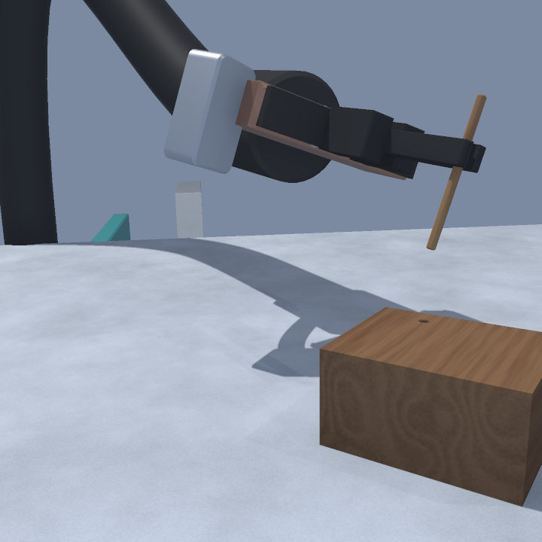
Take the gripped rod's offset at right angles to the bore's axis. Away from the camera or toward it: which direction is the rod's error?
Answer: Away from the camera.

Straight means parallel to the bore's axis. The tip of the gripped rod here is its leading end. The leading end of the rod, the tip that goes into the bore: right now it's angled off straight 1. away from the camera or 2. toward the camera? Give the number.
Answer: 2

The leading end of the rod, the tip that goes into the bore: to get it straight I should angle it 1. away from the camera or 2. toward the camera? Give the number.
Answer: 1

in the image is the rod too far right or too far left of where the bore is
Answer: too far right

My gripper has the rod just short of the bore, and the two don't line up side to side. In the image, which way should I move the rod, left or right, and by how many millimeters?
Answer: Left, 1 mm

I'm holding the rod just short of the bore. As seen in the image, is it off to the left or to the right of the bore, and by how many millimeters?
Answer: To the right, 1 mm

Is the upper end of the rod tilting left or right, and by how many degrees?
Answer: Right, 16 degrees
